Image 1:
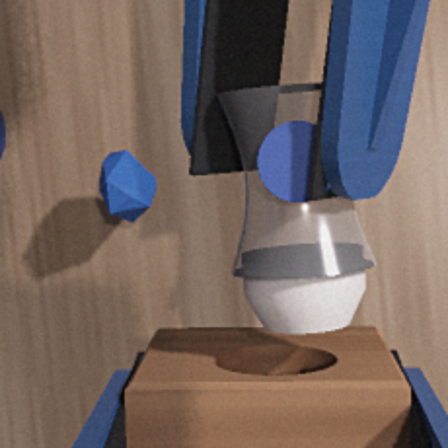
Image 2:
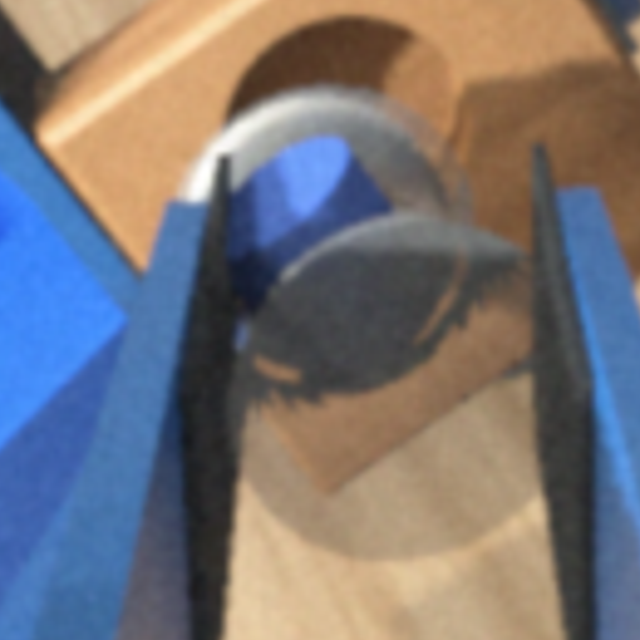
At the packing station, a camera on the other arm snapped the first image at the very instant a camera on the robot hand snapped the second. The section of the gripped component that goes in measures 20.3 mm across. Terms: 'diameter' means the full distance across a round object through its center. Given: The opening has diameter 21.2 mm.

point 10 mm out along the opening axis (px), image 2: [365, 178]
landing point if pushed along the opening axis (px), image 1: [307, 359]
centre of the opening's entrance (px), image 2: [347, 135]
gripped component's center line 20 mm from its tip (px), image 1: [298, 206]
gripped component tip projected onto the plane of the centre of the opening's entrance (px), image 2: [290, 167]
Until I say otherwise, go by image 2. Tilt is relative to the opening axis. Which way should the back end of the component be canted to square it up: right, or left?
It should be canted left.
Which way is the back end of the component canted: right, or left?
It's canted right.
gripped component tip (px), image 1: [307, 325]
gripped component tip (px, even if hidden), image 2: [299, 193]
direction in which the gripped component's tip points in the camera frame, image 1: [0.07, 0.99, 0.13]
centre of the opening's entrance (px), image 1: [275, 359]
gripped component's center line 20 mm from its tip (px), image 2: [350, 285]
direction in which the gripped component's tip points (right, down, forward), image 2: [-0.22, -0.25, 0.94]
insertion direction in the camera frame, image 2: [-0.16, -0.26, 0.95]
